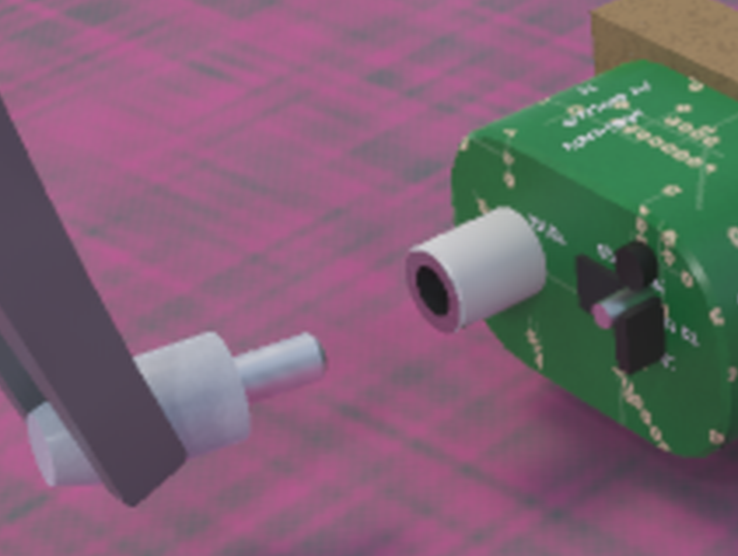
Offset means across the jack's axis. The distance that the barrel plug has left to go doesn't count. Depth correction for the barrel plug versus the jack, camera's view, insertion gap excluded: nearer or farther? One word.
nearer
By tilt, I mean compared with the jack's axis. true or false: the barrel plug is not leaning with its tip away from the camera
true
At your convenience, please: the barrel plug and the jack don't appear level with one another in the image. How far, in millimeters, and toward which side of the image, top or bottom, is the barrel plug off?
Toward the bottom, 0.8 mm
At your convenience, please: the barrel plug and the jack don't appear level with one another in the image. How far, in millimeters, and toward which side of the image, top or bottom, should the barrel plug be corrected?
Toward the top, 0.8 mm
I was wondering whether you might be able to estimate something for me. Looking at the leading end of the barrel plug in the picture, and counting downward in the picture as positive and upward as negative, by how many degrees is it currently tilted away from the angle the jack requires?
+7°
